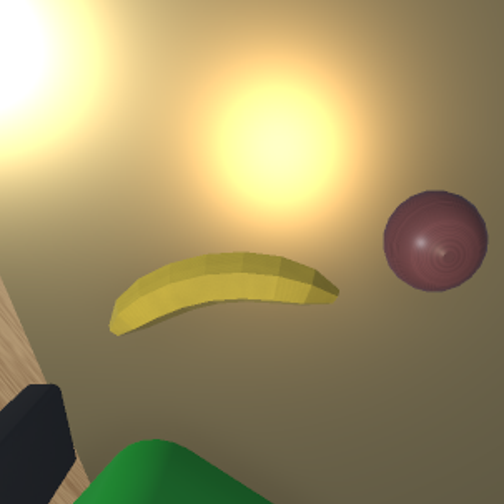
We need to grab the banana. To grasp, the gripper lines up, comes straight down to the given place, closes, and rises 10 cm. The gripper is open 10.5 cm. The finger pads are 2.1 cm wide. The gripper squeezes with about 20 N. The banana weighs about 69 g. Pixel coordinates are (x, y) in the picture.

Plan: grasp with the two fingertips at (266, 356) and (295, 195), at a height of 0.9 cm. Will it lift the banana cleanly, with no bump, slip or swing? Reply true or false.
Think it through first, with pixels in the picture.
Way in: clear.
The fingers overlap it by 1.7 cm from their tips.
Width at the pads: 3.0 cm
Once gripped, the pads press on it head-on.
Weight: about 69 g
Center of mass: (215, 288), 3.9 cm horizontally from the middle of where it's gripped
The pads can hold that.
Answer: true
